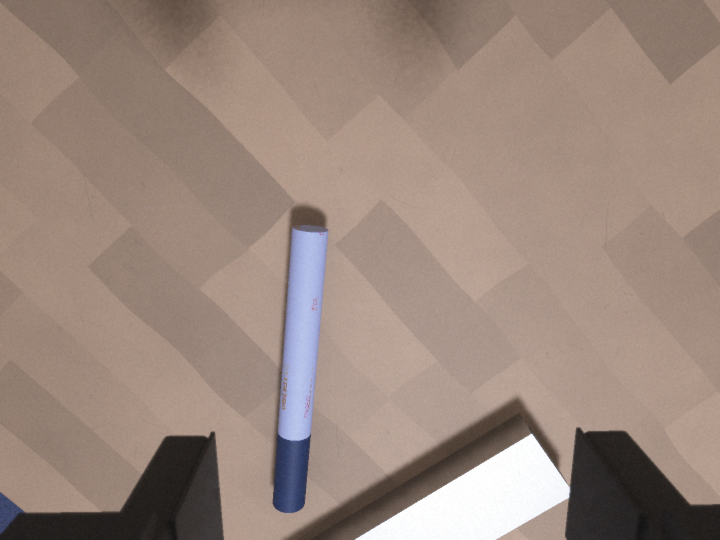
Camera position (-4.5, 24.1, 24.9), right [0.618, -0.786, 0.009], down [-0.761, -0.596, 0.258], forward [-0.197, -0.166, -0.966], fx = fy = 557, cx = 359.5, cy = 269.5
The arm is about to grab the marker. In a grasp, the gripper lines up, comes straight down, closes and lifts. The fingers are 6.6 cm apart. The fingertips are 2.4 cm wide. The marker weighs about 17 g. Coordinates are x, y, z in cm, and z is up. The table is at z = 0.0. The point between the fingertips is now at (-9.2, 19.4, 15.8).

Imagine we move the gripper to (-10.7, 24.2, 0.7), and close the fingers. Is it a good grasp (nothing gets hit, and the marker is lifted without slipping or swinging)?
Yes
